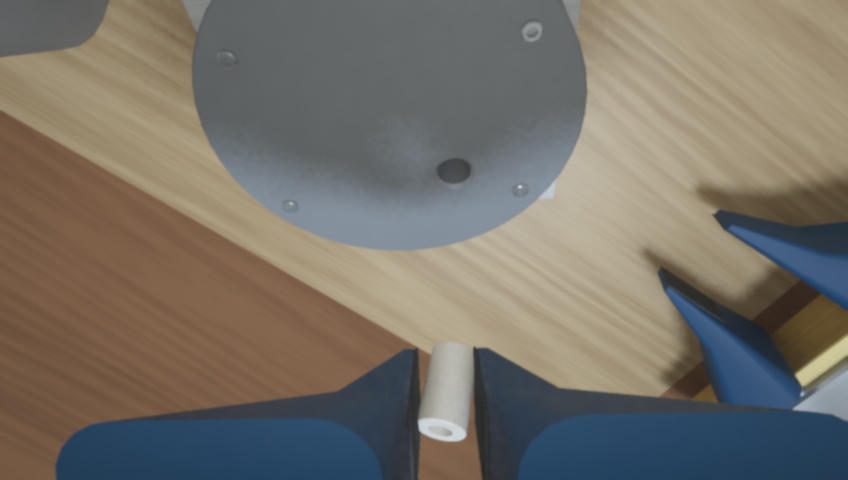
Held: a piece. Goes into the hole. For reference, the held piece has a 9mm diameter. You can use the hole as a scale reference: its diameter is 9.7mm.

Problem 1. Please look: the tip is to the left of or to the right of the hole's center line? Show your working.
Tip at [455, 354], hole at [454, 174]
Gap along the axis ≈ 60.9 mm
Pushed straight in, it lands at [446, 152]
Its miss has a component of 6.9 px to the left
Scale that way ≈ 3.57 px/mm
Offset = 6.9 / 3.57 = 1.9 mm
Answer: left

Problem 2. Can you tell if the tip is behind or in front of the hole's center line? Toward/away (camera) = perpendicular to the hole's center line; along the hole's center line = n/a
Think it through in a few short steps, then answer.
Tip at [455, 354], hole at [454, 174]
Gap along the axis ≈ 60.9 mm
Pushed straight in, it lands at [446, 152]
Its miss has a component of 22.0 px toward the viewer
Scale that way ≈ 2.74 px/mm
Offset = 22.0 / 2.74 = 8.0 mm
Answer: in front

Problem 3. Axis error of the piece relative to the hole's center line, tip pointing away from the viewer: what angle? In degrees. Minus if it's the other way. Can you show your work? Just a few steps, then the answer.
Tip at [455, 354]
10 mm back along its center line: [445, 403]
If it were straight, that would be at [457, 404]
The difference has a component of 0.5 px toward the viewer
At about 2.22 px/mm, that's 0.5 / 2.22 = 0.2 mm
Its rear end leans asin(0.2 / 10) = 1° that way, so its tip points away from the viewer
Answer: 1
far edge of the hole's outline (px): [455, 186]
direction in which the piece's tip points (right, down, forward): [0.22, -0.74, 0.64]
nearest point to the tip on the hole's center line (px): [465, 372]
